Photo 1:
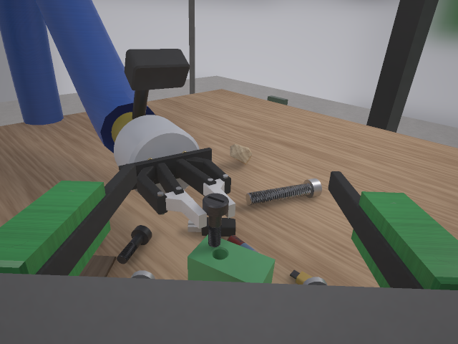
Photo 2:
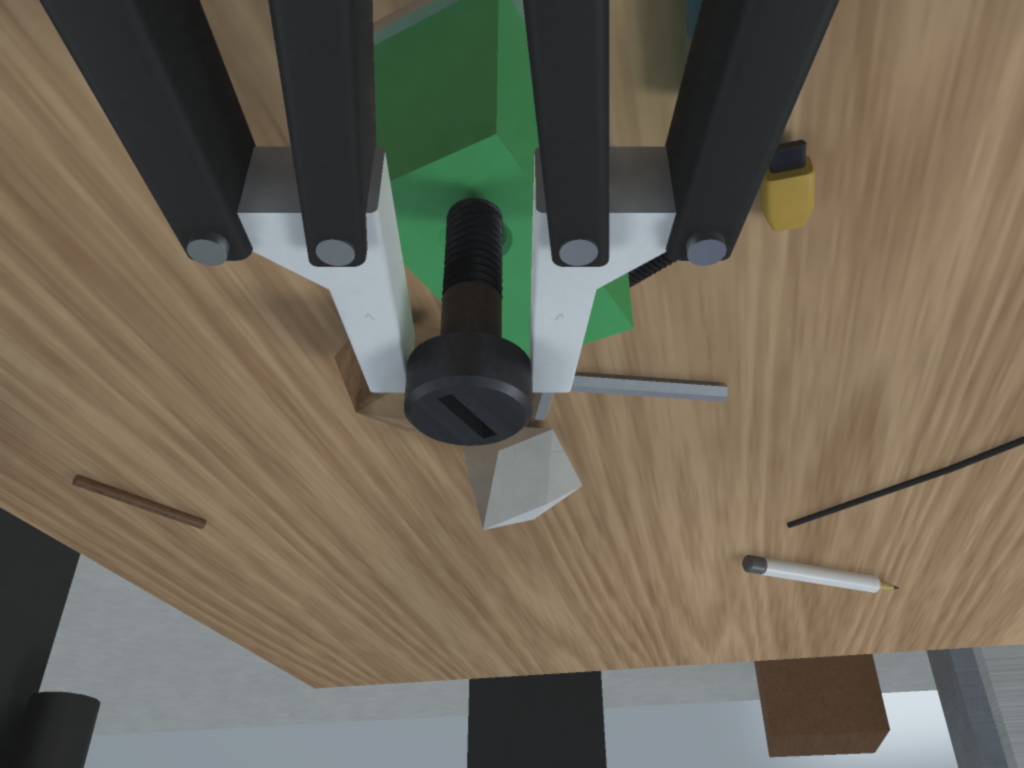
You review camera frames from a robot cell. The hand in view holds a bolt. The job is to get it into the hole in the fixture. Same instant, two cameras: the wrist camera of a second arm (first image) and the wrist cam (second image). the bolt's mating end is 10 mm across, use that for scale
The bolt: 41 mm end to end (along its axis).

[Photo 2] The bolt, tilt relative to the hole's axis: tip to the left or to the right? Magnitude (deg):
0.0 deg

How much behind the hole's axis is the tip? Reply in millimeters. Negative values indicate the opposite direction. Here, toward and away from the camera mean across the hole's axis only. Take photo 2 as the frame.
-8.7

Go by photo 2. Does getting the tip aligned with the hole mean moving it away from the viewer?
yes
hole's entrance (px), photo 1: (219, 253)
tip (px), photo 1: (214, 243)
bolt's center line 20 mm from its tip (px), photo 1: (215, 222)
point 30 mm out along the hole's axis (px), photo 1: (221, 221)
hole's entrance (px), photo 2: (475, 239)
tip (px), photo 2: (474, 217)
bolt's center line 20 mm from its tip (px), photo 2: (471, 307)
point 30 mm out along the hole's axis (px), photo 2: (471, 373)
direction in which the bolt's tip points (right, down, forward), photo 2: [0.00, -0.83, 0.55]
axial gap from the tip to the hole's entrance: 3.0 mm
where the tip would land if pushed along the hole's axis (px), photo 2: (475, 204)
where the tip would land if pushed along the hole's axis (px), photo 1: (214, 246)

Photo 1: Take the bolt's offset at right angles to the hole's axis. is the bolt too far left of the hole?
yes
